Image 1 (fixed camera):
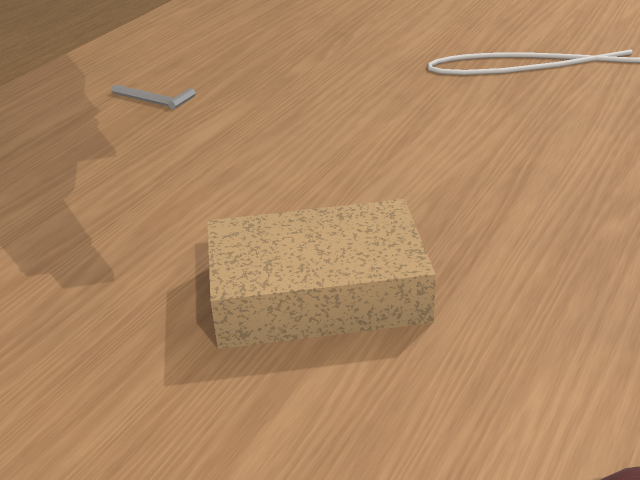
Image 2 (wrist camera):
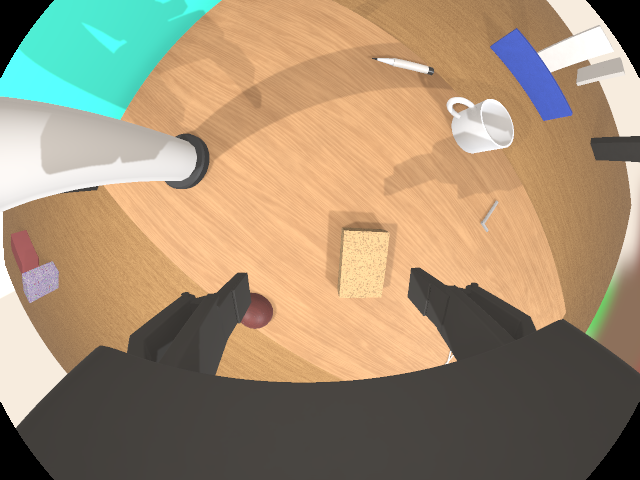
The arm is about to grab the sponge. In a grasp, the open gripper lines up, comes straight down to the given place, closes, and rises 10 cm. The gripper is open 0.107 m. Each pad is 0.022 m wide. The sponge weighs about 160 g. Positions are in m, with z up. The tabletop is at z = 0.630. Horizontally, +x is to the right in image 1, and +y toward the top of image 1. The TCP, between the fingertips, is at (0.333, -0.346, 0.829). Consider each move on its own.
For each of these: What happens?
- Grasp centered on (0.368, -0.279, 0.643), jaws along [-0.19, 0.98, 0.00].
It's held firmly, and lifts cleanly.
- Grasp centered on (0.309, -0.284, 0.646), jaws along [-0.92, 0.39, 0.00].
A finger hits the sponge on the way in.
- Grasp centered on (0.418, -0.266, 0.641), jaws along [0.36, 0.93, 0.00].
It slips out as the fingers close.
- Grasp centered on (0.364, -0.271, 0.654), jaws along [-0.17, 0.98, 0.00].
It's held firmly, and lifts cleanly.
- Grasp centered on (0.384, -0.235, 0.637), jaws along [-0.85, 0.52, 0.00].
It slips out as the fingers close.
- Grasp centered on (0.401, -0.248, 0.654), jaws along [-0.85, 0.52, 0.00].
It slips out as the fingers close.
